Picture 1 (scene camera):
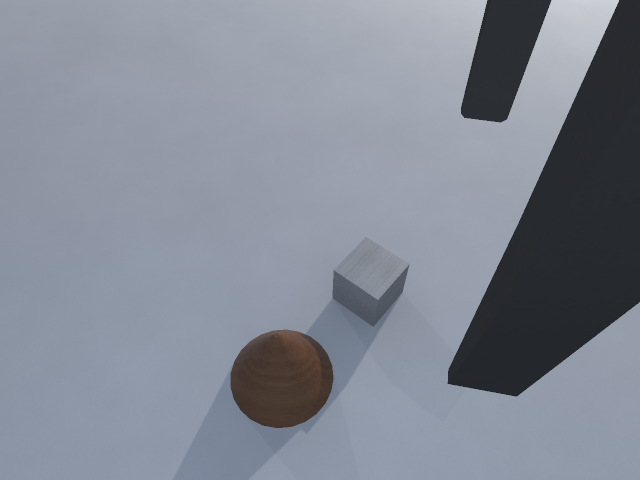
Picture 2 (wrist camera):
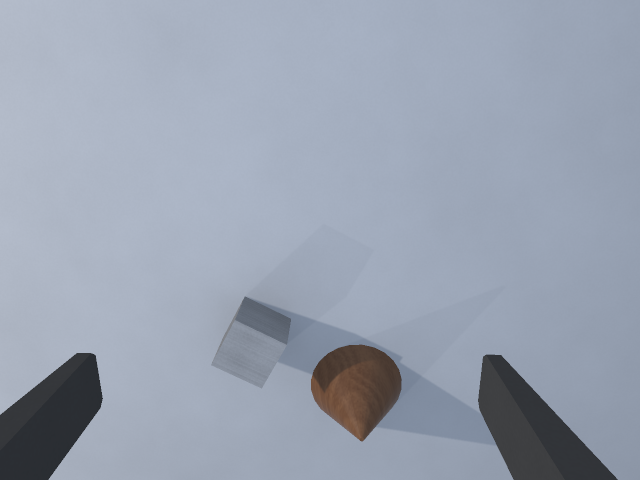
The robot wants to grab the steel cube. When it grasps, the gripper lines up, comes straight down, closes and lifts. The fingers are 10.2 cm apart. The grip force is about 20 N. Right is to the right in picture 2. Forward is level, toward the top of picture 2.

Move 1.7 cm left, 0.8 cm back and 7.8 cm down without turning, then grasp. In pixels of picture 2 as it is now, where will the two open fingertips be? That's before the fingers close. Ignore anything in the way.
[146, 290] and [381, 291]

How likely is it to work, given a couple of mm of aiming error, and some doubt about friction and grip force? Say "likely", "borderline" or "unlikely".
unlikely

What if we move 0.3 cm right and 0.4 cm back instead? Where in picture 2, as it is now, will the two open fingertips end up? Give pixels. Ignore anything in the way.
[113, 391] and [490, 393]

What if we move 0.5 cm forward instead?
[96, 359] and [482, 361]
